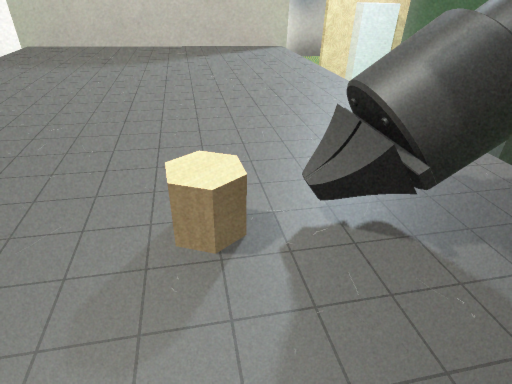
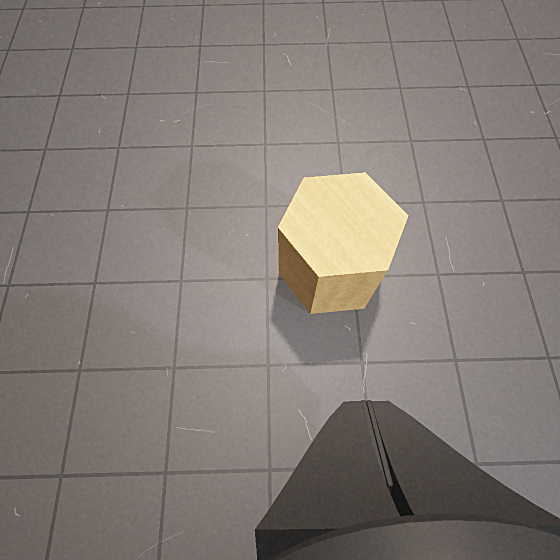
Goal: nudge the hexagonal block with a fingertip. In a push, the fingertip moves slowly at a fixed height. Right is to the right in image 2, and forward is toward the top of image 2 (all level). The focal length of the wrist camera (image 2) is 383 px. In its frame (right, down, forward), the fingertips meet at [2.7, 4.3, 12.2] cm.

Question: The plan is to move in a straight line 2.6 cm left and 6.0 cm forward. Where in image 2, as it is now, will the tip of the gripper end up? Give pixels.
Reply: [280, 248]

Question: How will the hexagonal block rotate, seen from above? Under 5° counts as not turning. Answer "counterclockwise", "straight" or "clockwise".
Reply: clockwise

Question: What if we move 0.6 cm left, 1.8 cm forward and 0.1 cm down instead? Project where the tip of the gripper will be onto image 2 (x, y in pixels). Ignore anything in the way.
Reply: [340, 358]

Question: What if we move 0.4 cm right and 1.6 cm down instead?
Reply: [365, 417]

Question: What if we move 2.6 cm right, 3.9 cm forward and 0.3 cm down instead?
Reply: [424, 301]
